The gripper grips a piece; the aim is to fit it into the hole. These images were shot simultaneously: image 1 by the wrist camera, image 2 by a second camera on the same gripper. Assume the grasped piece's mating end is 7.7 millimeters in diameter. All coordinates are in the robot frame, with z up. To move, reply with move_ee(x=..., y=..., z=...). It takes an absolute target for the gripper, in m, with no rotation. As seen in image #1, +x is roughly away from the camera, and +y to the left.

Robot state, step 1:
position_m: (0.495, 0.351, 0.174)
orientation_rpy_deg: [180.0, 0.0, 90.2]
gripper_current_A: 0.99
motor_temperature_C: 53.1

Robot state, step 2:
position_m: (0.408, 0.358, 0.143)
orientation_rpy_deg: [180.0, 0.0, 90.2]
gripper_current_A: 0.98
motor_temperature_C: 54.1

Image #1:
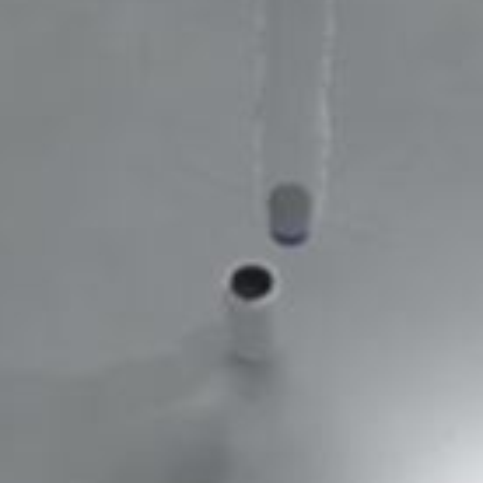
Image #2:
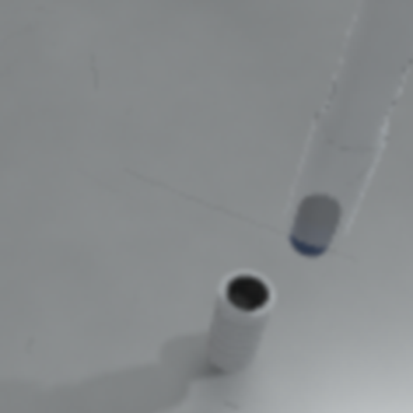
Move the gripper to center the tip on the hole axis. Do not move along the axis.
move_ee(x=0.412, y=0.366, z=0.143)
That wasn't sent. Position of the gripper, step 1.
(0.495, 0.351, 0.174)
